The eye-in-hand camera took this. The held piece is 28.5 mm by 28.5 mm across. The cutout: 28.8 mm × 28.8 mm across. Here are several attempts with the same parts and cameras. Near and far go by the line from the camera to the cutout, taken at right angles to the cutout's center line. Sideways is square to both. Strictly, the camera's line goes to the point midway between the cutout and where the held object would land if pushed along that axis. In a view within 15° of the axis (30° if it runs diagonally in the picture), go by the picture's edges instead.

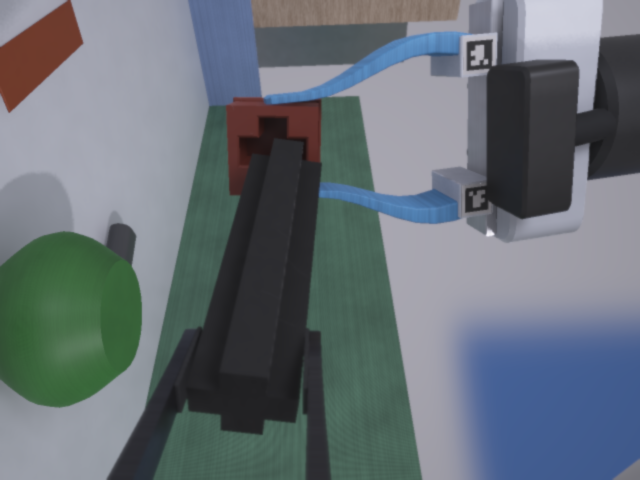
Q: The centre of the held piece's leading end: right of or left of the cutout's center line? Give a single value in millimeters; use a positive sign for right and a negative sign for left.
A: 6
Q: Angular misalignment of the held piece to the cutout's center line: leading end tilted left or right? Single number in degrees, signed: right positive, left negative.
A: 3
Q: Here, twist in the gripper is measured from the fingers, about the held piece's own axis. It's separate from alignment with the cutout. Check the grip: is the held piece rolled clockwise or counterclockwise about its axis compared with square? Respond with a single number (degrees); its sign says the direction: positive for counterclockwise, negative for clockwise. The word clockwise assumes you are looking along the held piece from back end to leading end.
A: -6
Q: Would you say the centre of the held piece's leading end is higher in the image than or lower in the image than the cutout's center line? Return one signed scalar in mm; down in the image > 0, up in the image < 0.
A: 6
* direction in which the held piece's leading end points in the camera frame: [0.06, -0.67, 0.74]
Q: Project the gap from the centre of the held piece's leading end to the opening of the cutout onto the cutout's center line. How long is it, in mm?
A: Hard to tell when looking along the axis: roughly 0 to 15 mm. A side view would help.

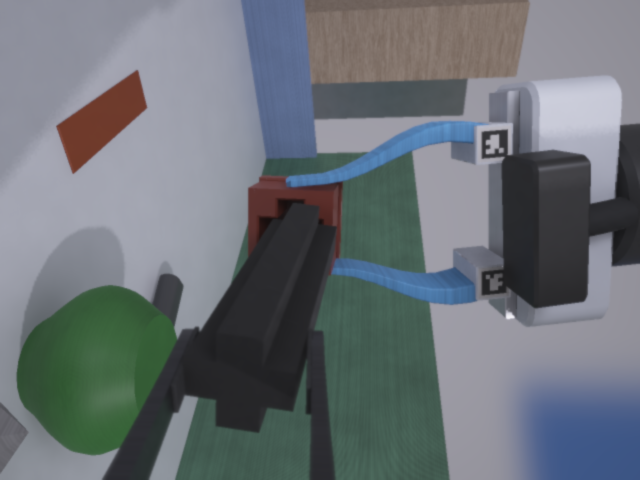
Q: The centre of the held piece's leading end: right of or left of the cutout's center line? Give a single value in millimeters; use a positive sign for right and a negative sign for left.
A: 7
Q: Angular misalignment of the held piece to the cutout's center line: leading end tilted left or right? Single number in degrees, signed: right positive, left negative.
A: 1
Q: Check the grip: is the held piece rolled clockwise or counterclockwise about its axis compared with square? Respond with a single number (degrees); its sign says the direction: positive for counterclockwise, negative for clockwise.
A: -4
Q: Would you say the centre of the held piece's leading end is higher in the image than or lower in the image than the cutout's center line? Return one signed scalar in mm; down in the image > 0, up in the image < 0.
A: 1
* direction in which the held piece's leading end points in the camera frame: [0.12, -0.36, 0.93]
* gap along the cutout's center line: 2 mm

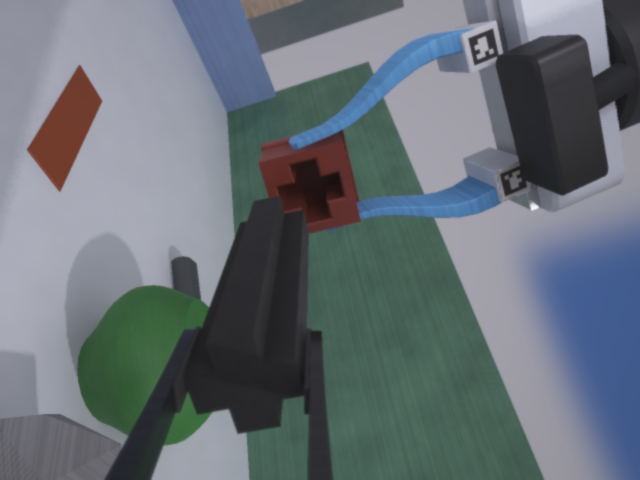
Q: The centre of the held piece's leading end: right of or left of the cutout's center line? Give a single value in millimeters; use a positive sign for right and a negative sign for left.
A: -14
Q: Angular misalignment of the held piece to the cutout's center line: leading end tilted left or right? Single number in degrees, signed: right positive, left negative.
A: -1
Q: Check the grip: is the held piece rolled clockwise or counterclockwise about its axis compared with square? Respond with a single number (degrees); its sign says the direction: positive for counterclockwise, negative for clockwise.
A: 13
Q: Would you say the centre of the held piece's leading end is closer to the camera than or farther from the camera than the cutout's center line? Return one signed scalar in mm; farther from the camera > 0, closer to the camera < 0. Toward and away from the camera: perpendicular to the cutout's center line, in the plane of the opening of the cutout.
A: 15
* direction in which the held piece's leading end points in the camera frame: [-0.01, -0.39, 0.92]
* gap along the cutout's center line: 11 mm

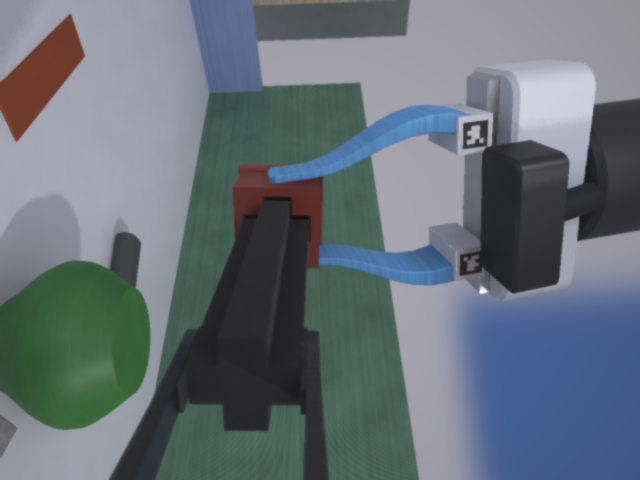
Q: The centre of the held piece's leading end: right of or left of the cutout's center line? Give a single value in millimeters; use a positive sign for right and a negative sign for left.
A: 0
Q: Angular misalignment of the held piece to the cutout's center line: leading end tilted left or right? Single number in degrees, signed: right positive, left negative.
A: 0
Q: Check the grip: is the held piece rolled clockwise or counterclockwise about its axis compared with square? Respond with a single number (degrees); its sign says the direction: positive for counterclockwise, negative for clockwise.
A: 0
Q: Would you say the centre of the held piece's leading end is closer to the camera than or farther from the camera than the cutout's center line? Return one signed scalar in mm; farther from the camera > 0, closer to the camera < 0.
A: 0
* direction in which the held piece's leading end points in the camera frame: [0.00, -0.38, 0.93]
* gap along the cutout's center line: 3 mm

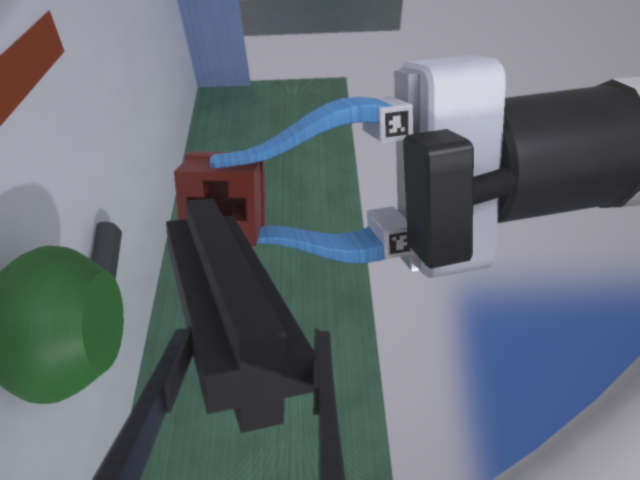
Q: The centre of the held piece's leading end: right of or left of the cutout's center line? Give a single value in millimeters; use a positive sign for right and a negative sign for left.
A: -1
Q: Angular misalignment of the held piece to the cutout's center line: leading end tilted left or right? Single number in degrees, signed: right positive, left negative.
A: -17
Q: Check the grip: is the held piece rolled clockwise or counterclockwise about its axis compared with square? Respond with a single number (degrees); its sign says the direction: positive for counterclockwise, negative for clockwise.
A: -2
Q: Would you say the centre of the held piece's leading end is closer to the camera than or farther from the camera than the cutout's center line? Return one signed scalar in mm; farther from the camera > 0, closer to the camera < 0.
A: -1
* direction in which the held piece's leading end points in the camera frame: [-0.34, -0.38, 0.86]
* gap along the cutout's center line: 33 mm

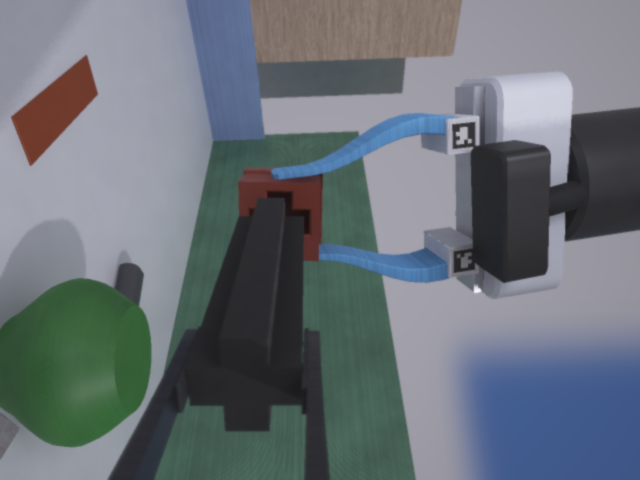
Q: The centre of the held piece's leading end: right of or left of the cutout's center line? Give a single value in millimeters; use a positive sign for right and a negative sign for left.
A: -2
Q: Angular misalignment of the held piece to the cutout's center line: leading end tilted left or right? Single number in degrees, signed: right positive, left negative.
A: -1
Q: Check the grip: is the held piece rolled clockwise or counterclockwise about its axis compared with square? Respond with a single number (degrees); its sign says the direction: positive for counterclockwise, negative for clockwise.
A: 0
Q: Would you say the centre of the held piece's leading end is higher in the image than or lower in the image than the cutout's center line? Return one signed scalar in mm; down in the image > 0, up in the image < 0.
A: -1
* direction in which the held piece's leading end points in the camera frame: [-0.03, -0.39, 0.92]
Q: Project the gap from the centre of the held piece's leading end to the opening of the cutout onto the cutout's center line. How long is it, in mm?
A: Hard to tell when looking along the axis: roughly 0 to 24 mm. A side view would help.

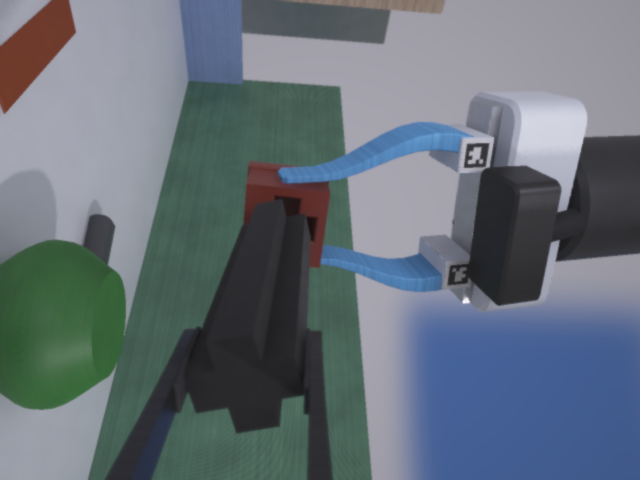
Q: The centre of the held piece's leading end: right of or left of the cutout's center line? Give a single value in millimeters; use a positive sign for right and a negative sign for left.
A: -3
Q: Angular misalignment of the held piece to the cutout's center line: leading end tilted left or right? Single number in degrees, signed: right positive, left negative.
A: 3
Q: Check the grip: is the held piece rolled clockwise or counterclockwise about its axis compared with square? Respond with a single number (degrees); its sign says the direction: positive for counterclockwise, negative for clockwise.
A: 12
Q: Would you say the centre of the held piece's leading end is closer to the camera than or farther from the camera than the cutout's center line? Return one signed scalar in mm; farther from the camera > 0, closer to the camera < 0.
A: -2
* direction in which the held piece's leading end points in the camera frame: [0.00, -0.37, 0.93]
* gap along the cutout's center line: 12 mm

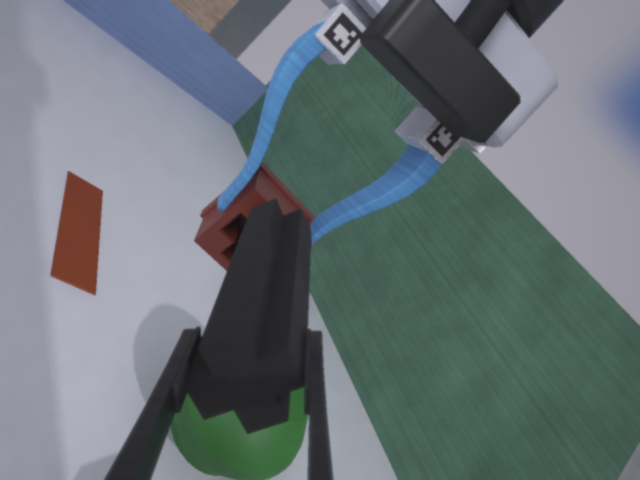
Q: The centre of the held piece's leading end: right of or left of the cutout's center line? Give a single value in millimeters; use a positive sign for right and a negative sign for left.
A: 10
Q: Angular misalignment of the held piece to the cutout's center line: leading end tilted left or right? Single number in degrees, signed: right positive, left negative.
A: 3
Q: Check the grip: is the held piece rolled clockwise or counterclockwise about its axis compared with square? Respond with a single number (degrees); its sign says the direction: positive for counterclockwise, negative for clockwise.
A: 23
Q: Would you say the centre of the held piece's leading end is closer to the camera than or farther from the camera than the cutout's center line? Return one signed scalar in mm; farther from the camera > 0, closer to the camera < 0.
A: -10
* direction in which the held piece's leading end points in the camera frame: [0.00, -0.38, 0.93]
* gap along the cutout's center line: 5 mm
